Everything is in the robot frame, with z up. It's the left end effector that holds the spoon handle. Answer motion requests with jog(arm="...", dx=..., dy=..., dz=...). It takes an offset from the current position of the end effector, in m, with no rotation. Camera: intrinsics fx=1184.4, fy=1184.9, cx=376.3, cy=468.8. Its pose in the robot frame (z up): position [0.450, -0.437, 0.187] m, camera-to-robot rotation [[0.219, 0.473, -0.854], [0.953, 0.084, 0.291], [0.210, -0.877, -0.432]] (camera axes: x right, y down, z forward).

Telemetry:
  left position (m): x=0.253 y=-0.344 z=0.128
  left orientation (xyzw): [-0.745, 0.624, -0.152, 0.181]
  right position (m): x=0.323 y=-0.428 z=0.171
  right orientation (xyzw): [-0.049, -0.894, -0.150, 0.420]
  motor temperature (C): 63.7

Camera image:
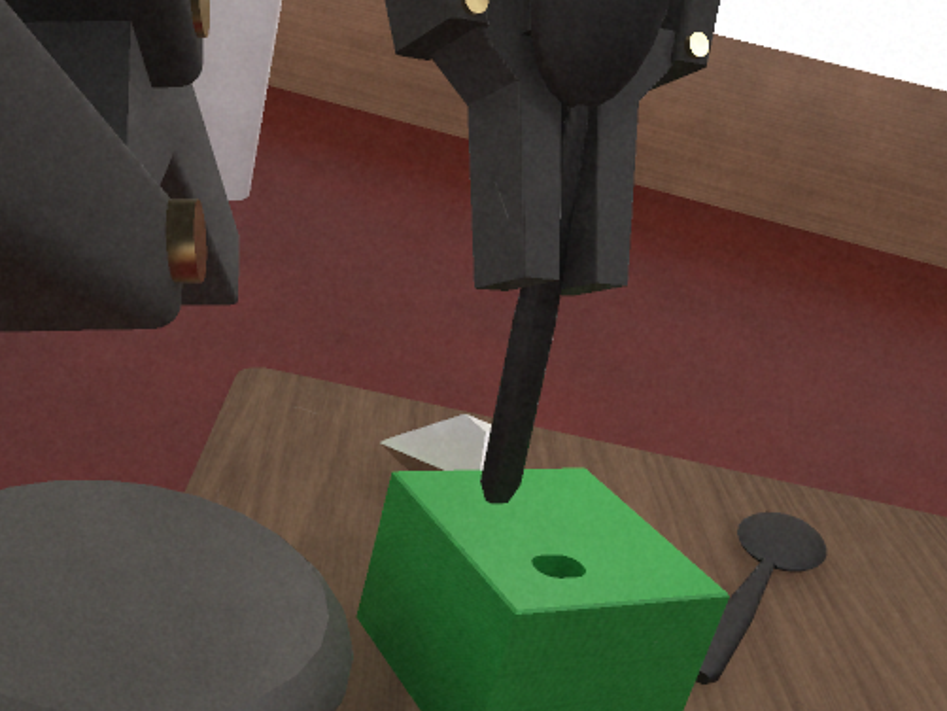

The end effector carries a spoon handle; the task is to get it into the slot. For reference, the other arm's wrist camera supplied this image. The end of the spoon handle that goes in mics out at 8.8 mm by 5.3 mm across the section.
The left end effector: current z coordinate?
0.128
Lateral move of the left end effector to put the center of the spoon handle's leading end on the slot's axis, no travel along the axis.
jog(arm="left", dx=0.006, dy=0.015, dz=0.000)
